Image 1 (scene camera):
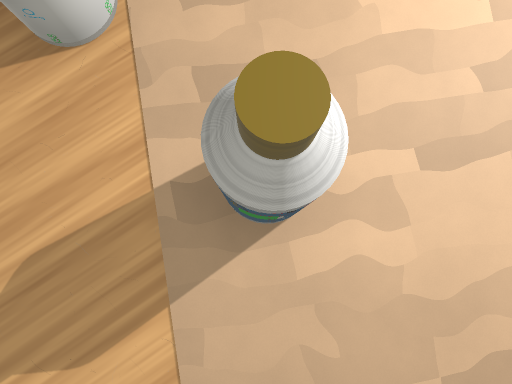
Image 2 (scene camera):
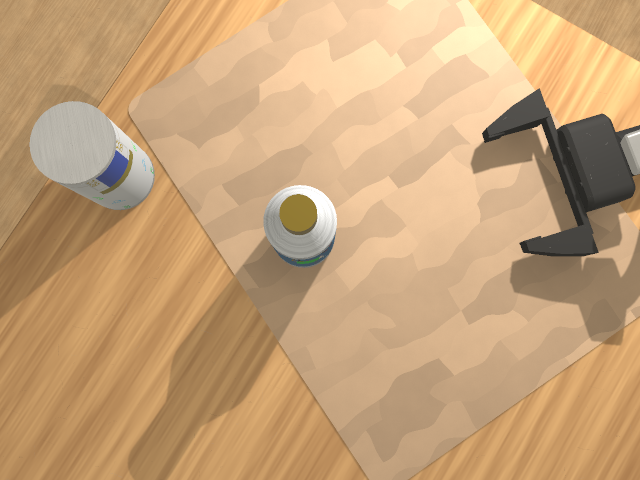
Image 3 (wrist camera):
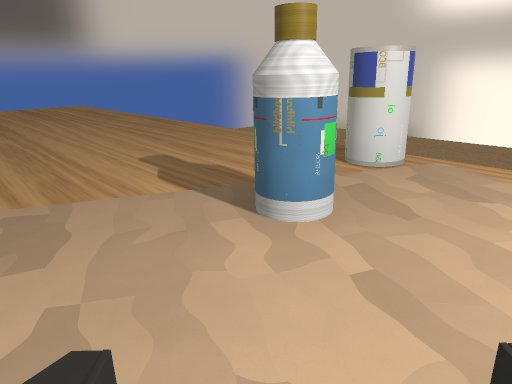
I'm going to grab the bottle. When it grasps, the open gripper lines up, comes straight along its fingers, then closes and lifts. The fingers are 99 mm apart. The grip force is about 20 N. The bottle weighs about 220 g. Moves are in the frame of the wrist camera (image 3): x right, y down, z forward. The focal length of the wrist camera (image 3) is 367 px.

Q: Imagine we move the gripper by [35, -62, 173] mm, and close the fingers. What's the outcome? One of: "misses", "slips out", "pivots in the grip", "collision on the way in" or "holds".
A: holds

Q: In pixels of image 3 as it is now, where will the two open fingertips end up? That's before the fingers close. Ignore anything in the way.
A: [252, 173] and [387, 170]

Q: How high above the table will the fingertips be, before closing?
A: 29 mm

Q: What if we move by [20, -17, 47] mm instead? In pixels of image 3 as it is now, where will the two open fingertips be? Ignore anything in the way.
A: [212, 270] and [465, 265]
